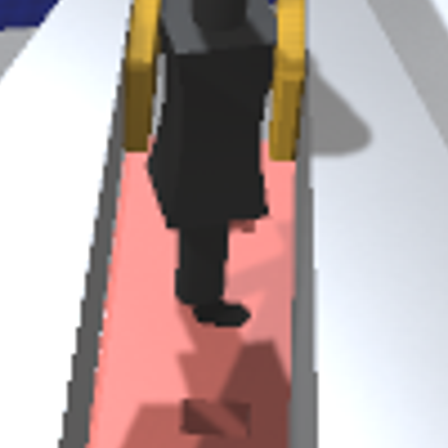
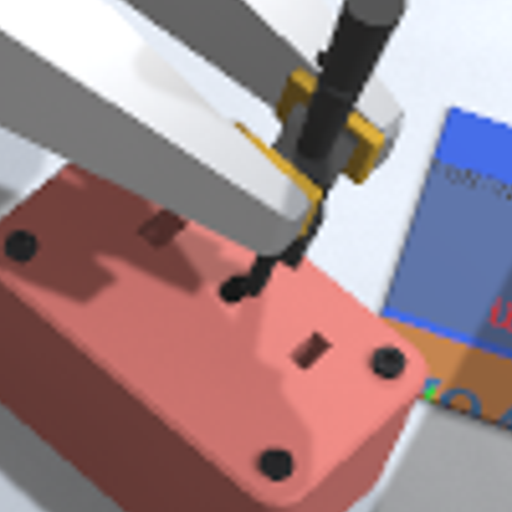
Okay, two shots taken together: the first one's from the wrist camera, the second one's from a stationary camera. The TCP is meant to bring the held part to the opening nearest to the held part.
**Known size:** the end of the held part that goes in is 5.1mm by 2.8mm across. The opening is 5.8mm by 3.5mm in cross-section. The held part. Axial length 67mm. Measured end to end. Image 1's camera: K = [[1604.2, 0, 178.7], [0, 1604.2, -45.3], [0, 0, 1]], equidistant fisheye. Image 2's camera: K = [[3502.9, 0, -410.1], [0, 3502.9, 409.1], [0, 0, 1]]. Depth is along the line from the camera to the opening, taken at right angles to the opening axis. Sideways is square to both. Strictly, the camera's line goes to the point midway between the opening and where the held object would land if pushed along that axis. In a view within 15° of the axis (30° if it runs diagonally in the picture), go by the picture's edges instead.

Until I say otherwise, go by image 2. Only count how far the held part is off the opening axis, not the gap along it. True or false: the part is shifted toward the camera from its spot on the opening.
False
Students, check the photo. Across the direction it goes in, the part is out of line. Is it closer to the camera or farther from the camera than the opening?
Farther
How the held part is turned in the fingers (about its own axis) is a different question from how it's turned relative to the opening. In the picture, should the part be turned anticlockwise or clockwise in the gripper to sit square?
clockwise
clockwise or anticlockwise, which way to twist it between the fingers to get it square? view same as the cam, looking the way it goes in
clockwise
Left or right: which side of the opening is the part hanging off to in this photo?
right
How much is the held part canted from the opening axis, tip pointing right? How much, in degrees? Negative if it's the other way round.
-1
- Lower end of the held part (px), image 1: (199, 295)
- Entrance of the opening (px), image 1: (221, 313)
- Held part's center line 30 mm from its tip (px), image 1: (215, 56)
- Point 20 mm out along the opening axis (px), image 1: (235, 166)
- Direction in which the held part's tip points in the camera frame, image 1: [-0.04, 0.84, 0.54]
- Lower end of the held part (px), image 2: (256, 282)
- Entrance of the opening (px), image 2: (235, 288)
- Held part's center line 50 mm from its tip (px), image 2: (343, 77)
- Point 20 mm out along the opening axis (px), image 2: (264, 209)
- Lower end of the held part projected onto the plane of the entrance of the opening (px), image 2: (254, 285)
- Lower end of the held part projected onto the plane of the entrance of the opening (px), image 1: (199, 300)
